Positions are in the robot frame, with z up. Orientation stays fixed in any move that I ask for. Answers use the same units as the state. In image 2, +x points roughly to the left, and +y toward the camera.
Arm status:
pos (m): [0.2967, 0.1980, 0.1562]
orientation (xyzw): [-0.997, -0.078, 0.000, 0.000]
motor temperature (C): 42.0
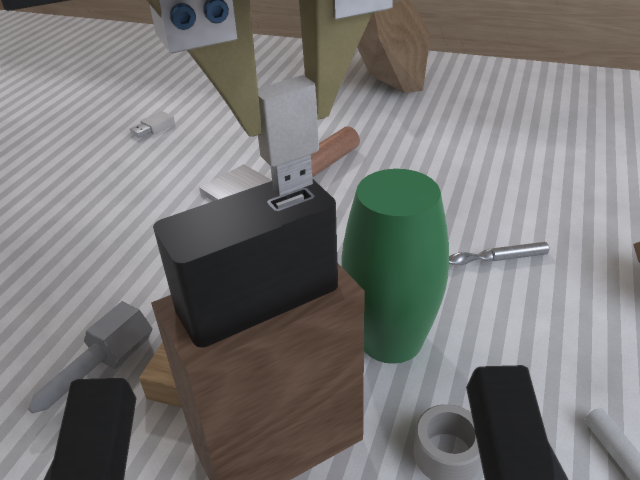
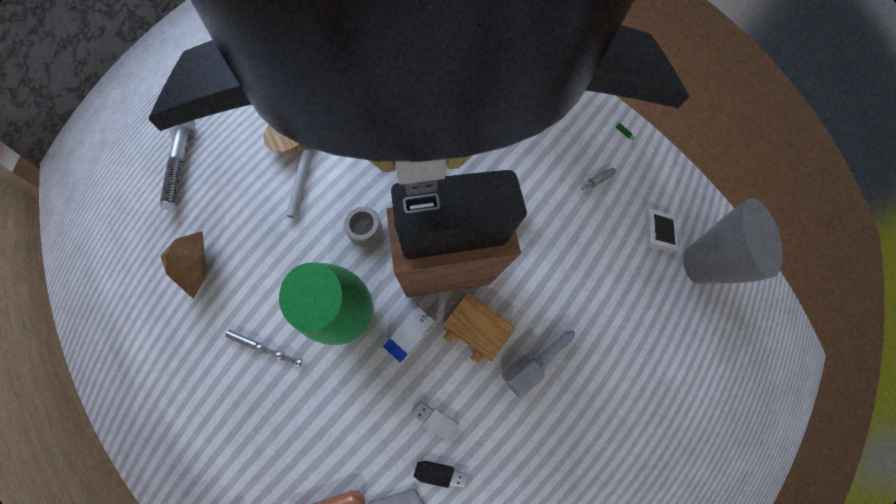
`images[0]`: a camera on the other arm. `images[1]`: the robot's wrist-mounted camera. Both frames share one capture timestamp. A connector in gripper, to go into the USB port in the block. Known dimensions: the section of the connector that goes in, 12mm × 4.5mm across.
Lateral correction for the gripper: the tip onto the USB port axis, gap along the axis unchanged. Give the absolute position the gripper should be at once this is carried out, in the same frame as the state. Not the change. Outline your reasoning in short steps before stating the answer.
Now at [0.2967, 0.1980, 0.1562]
Move by [-0.0003, 0.0033, 0.0000]
x: 0.2967 - 0.0003 = 0.2964
y: 0.1980 + 0.0033 = 0.2013
z: 0.1562 + 0.0000 = 0.1562
Final answer: [0.2964, 0.2013, 0.1562]
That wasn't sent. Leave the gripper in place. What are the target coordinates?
[0.2967, 0.1980, 0.1562]
